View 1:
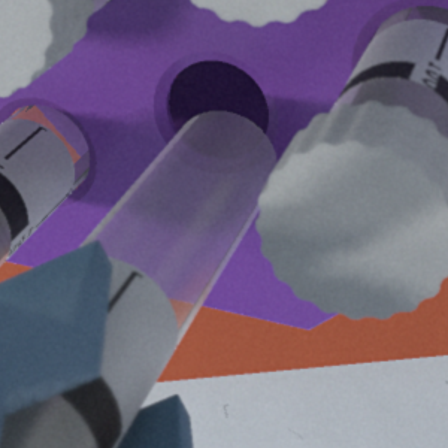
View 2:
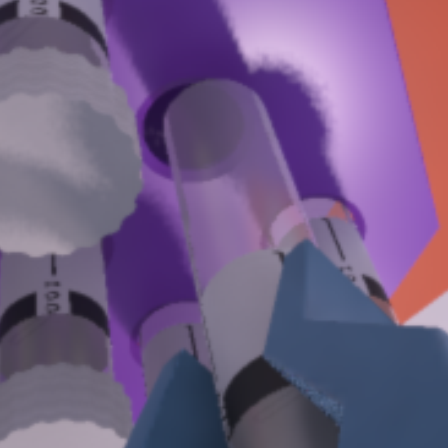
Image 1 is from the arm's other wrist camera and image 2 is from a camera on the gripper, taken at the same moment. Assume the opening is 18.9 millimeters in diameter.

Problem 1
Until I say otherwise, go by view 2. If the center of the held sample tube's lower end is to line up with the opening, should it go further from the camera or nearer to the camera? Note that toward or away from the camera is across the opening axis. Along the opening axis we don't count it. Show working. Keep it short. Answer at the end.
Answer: View 2: leading end at [215, 122], opening at [195, 131]
View 1: leading end at [226, 159], opening at [214, 114]
Let g be the gap along the axis, d the offset away from view 2's camera, and s the offset to the right in view 2
s ≈ 4.0 mm
In view 2 it looks -0.8 mm out along the axis: 0.52 g + 0.86 d - 0.02 s = -0.8
In view 1 it looks 6.4 mm across the axis (right is positive): -0.89 d + 0.45 s = 6.4
Solving: g = 7.2 mm, d = -5.2 mm
Answer: Further
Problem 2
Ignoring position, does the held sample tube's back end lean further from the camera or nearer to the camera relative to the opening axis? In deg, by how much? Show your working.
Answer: If it were straight, the held sample tube would be seen about 31° from end-on
It's seen about 31° from end-on
Its back end leans 31 - 31 = 0°
Answer: 0°
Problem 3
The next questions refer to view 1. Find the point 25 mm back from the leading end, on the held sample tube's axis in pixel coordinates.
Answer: [176, 228]
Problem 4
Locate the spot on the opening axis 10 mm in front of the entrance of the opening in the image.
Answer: [195, 137]
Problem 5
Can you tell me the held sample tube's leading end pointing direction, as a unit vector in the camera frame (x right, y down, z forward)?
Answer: [0.35, -0.47, 0.81]
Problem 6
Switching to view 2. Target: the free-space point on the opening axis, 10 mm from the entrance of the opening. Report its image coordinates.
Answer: [202, 160]
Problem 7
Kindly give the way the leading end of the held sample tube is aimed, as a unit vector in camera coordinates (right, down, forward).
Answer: [-0.28, -0.58, 0.76]
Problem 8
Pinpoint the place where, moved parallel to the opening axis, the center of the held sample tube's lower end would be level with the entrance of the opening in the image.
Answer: [209, 103]
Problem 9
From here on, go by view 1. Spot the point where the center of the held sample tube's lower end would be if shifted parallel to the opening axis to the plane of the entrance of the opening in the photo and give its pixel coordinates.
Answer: [238, 142]
